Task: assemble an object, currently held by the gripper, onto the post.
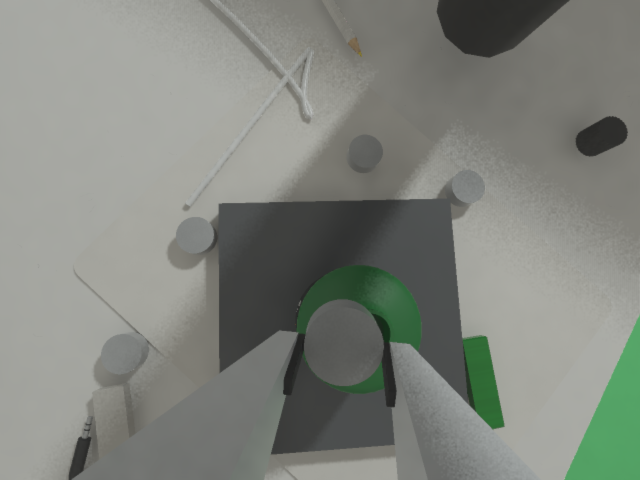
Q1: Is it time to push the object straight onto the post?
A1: Not yet. Tilt the object's tail end 5 degrees right and 10 degrees up in the image, pivoting on its leading end. Shift the object 0.017 m right and 0.003 m down in the image. Then push it straight on.
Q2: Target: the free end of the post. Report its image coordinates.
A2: x=371, y=333
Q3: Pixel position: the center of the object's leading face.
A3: x=342, y=334
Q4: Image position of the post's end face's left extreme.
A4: x=348, y=333
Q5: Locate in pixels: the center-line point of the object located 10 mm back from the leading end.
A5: x=343, y=343
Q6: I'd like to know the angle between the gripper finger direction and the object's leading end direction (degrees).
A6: 11
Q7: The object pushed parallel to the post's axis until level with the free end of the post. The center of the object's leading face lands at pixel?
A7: x=332, y=327
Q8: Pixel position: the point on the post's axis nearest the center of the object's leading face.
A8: x=388, y=342
